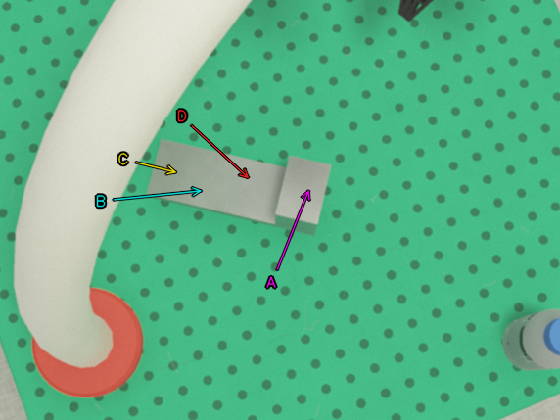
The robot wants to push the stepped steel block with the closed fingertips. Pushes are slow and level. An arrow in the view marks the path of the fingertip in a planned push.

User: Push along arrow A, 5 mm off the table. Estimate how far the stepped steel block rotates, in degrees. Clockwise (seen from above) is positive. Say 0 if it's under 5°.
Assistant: -40
